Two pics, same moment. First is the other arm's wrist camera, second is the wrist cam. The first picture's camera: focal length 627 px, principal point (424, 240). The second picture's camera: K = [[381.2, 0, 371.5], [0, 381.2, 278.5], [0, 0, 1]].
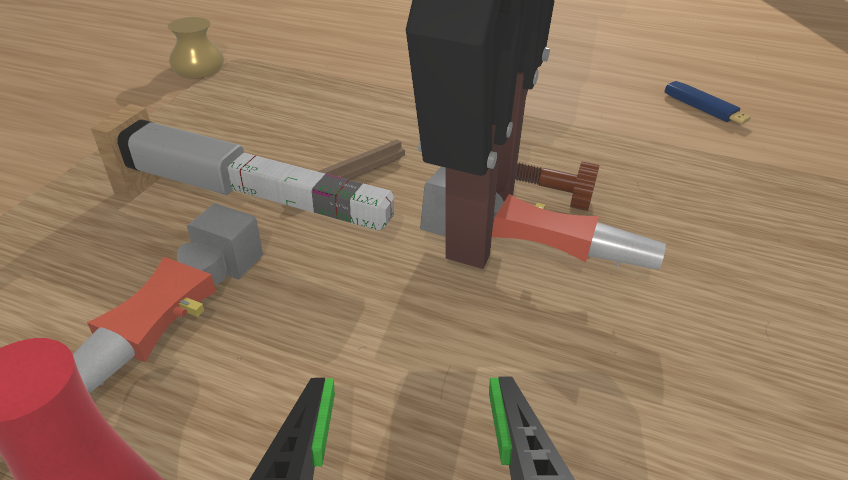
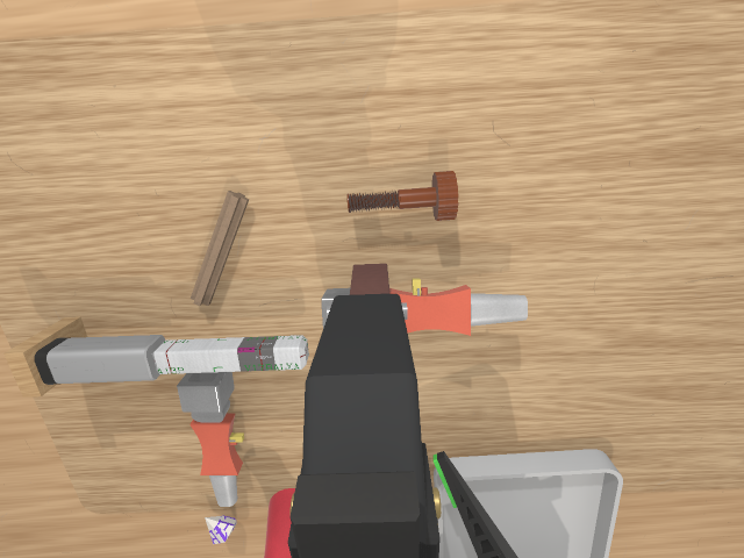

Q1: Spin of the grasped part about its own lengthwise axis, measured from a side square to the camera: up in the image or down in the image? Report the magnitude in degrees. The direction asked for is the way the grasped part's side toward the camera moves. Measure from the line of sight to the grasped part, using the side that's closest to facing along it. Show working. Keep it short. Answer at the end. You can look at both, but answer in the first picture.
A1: Across its leading end, its midline runs from (428, 219) to (433, 173)
Square to the camera, that would run from (424, 222) to (437, 172)
So it's rolled about 28° down in the image
Answer: Down, 28 degrees

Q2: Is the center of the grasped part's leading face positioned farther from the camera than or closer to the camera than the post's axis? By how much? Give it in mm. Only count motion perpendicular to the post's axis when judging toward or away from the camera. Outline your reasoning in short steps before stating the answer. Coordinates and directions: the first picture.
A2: The first picture: leading end at (431, 197), post at (389, 212)
The second picture: leading end at (325, 315), post at (306, 351)
Let g be the gap along the axis, d the offset away from the first picture's camera, and s the offset downward in the first picture
s ≈ -8.9 mm
In the first picture it looks 13.2 mm out along the axis: 0.95 g + 0.33 d + 0.01 s = 13.2
In the second picture it looks -14.9 mm across the axis (down is positive): -0.99 d + 0.14 s = -14.9
Solving: g = 9.2 mm, d = 13.8 mm
Answer: Farther, 13.8 mm

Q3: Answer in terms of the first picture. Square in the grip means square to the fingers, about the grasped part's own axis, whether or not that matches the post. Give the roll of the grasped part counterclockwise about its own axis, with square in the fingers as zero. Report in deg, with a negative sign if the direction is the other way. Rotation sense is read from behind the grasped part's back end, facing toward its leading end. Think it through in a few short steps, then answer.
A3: Across its leading end, its midline runs from (428, 219) to (433, 173)
Square in the fingers, that would run from (431, 215) to (431, 177)
So it's rolled about 16° clockwise
Answer: -16

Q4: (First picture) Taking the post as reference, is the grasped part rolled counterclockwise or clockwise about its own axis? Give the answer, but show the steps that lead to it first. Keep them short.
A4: Across its leading end, its midline runs from (428, 219) to (433, 173)
Matched to the post, that would run from (430, 217) to (432, 175)
So it's rolled about 10° clockwise
Answer: Clockwise
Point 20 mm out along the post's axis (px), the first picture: (443, 226)
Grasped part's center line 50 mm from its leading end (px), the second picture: (445, 310)
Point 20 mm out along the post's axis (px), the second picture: (353, 350)
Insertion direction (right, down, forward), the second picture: [-1.00, 0.04, 0.02]
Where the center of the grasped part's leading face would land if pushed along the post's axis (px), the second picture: (303, 315)
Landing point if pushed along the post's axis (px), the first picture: (407, 191)
